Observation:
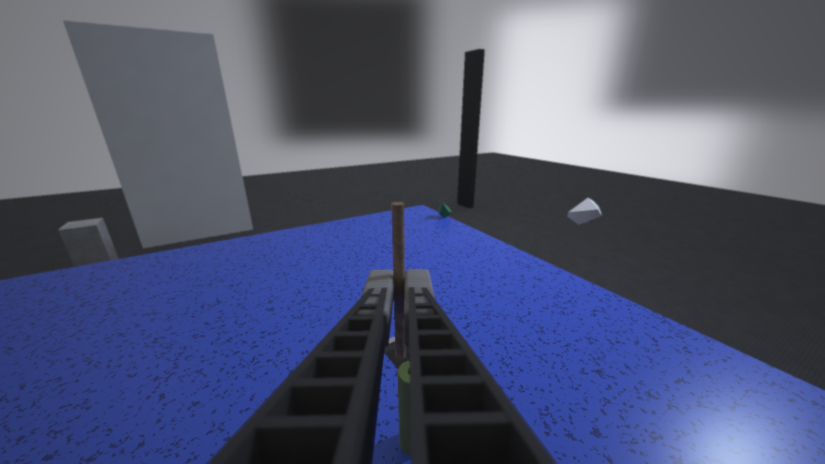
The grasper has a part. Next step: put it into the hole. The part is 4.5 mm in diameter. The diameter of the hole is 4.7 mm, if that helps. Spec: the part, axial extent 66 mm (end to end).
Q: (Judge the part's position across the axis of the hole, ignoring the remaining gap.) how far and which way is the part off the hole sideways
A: 5.1 mm left
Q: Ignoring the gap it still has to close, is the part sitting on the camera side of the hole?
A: No
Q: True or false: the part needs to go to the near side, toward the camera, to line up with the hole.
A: True
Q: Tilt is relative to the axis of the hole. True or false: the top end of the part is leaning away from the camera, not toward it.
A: True
